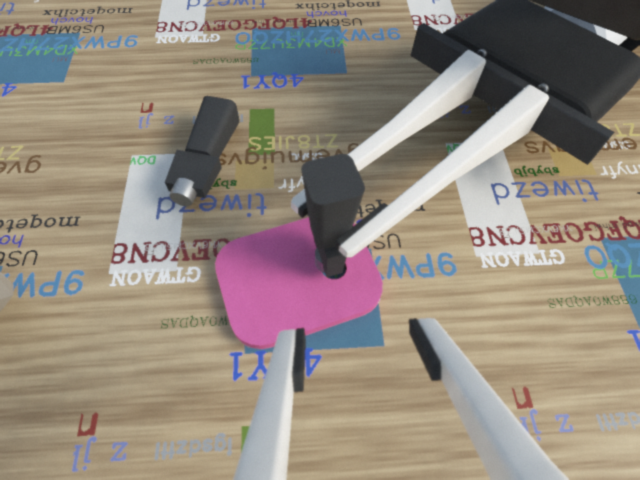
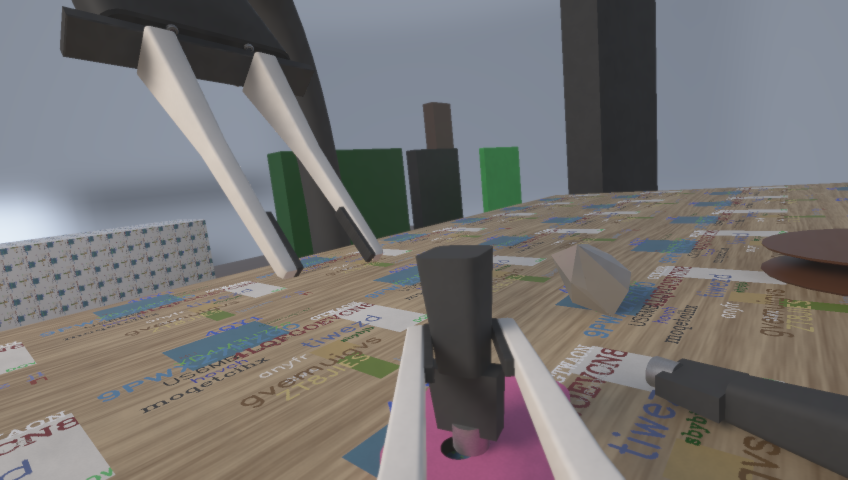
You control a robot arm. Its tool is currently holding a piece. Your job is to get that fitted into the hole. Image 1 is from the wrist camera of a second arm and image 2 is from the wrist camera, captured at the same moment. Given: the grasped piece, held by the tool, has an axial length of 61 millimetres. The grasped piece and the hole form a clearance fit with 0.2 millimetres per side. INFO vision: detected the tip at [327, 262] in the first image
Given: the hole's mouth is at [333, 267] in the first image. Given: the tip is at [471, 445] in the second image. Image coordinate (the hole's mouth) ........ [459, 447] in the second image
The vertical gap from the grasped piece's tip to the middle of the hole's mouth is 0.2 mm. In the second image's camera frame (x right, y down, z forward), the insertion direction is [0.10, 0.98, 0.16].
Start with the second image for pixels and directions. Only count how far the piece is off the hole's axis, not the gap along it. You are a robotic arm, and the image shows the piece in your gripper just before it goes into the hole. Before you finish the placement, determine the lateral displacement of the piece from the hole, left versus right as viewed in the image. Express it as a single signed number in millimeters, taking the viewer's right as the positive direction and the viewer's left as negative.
+3.9 mm
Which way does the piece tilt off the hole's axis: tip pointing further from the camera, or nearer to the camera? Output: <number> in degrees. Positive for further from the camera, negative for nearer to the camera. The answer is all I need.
0
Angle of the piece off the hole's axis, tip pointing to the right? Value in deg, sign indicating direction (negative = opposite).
0
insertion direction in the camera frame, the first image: [-0.01, 0.51, 0.86]
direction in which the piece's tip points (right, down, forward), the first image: [-0.01, 0.51, 0.86]
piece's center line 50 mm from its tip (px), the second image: [458, 287]
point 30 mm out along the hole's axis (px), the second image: [450, 355]
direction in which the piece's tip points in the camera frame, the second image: [0.10, 0.98, 0.16]
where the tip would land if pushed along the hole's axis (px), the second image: [471, 445]
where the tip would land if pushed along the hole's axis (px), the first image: [327, 262]
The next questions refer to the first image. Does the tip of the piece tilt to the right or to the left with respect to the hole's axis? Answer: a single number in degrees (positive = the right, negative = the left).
0
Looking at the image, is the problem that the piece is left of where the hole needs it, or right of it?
It's left of it.
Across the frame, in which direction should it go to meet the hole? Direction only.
right
